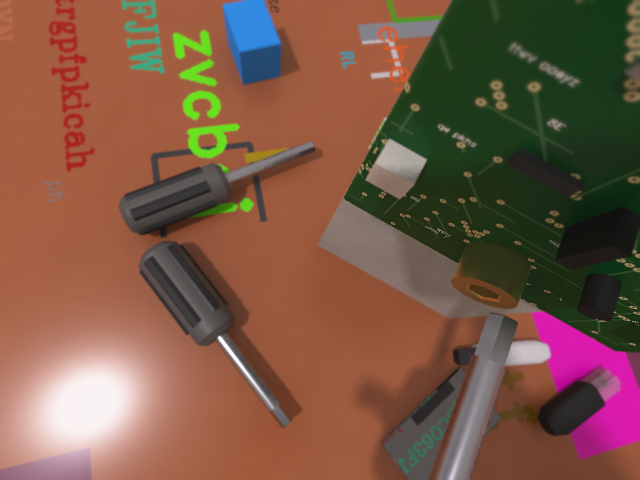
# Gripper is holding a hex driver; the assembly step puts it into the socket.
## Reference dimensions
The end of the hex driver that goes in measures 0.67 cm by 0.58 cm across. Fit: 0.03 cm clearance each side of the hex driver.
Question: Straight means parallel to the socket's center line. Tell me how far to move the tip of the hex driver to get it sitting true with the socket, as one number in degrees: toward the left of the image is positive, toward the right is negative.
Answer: -1.6°
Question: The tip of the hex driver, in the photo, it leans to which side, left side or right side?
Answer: left
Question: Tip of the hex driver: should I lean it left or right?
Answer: Right.
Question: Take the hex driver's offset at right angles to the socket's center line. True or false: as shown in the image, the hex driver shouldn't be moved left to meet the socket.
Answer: False
